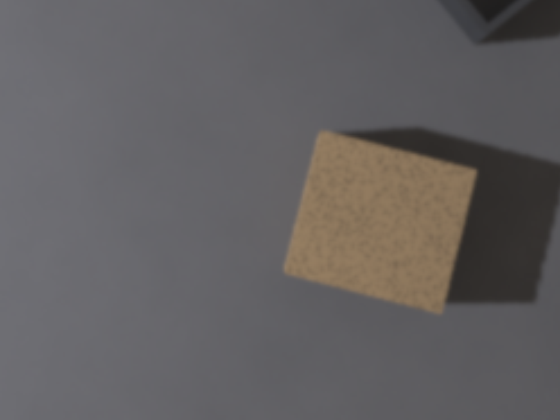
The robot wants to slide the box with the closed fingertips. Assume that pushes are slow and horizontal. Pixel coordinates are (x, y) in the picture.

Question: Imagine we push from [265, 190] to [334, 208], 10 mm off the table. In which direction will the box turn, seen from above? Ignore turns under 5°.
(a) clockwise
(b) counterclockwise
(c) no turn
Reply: c
